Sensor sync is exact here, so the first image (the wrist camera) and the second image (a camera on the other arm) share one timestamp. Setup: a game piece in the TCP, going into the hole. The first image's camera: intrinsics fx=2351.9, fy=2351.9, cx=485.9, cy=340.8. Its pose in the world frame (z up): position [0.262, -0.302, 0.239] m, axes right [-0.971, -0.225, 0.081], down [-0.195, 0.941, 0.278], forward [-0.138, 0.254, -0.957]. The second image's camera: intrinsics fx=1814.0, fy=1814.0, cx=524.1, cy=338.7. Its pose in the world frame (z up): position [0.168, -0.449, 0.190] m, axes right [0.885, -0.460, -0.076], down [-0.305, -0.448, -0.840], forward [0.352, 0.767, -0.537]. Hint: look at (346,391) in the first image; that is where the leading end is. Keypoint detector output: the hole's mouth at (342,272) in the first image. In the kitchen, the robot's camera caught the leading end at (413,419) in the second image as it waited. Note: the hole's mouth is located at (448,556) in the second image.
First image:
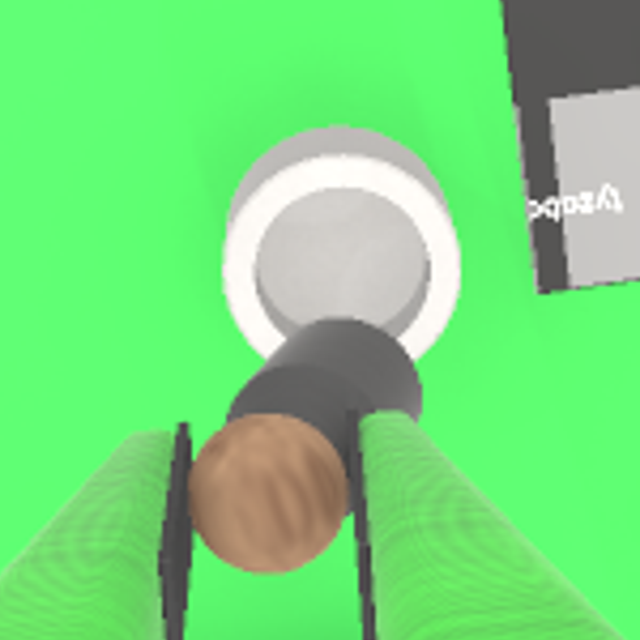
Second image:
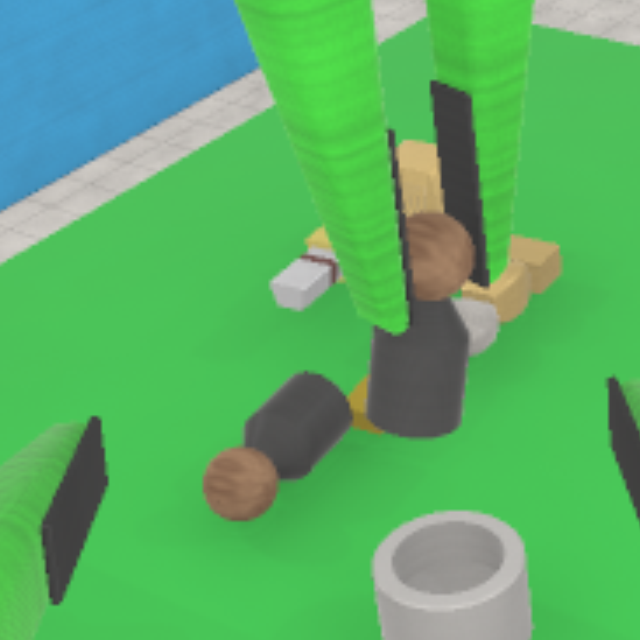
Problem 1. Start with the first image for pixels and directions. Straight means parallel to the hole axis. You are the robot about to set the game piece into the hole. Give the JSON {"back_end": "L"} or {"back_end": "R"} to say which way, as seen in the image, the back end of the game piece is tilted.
{"back_end": "L"}
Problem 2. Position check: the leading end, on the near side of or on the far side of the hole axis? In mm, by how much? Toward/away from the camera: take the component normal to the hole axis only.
Far side, 5.0 mm
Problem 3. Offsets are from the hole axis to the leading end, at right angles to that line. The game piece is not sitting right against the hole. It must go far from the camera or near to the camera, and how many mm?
Near to the camera, by 5.0 mm.
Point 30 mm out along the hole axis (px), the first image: (350,360)
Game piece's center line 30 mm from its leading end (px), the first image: (252,513)
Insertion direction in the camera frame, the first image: [-0.08, -0.28, 0.96]
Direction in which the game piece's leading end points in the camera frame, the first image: [0.19, -0.30, 0.94]
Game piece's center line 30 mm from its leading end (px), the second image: (432,226)
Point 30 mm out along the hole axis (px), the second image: (427,394)
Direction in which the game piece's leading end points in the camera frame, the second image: [-0.11, 0.92, 0.37]
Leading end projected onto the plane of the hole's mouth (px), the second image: (429,541)
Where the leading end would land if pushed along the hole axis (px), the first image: (340,322)
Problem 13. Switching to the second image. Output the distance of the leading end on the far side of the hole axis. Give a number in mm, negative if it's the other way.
4.4
